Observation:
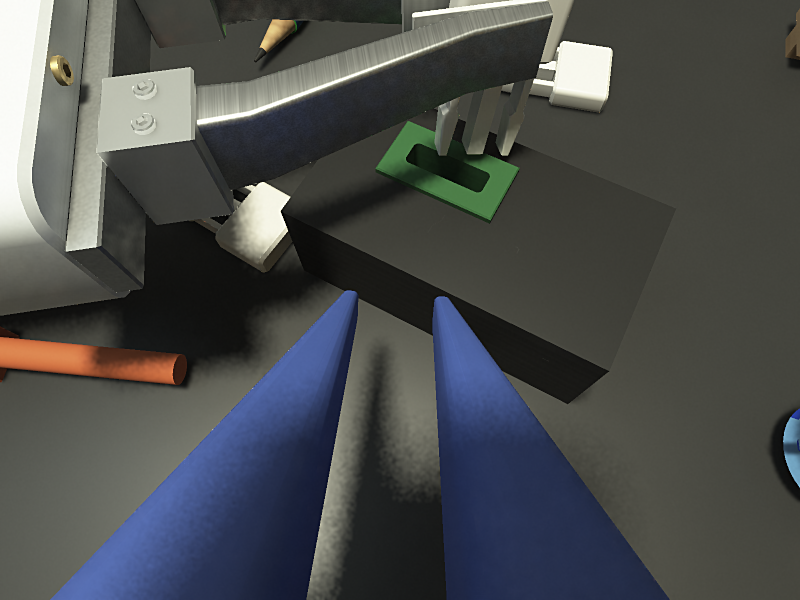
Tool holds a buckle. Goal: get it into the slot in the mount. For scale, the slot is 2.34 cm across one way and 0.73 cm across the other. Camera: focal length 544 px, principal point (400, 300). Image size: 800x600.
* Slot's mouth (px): (447, 167)
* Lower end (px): (471, 148)
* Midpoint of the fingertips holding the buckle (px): (530, 10)
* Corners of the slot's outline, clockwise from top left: (416, 141), (491, 174), (480, 194), (403, 160)
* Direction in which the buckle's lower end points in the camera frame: [-0.13, 0.62, 0.78]
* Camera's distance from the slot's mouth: 15.5 cm
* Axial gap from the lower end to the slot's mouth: 2.6 mm
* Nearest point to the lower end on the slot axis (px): (448, 161)
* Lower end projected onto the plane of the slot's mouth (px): (470, 154)
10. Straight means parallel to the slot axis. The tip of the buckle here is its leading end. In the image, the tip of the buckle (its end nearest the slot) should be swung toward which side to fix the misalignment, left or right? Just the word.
right
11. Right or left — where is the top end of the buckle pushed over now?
It is pushed over to the right.
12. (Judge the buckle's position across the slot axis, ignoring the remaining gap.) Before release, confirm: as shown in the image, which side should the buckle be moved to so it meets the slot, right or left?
Left
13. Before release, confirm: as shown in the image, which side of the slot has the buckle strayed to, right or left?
Right
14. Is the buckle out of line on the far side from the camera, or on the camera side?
On the far side from the camera, 5.2 mm.
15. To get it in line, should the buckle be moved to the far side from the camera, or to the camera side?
To the camera side, 5.2 mm.
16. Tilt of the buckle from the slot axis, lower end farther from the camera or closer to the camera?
Closer
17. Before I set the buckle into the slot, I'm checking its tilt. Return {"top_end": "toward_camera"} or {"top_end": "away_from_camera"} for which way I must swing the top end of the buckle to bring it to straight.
{"top_end": "toward_camera"}
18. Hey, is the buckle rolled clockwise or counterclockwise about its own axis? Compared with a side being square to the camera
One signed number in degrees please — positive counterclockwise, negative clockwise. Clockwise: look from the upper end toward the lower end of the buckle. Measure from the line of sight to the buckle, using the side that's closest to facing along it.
24
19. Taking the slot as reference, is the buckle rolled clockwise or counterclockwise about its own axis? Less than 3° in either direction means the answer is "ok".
Counterclockwise
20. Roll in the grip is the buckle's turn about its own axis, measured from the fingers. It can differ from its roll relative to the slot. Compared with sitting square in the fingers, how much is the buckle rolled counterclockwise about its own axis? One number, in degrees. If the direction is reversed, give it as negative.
-1
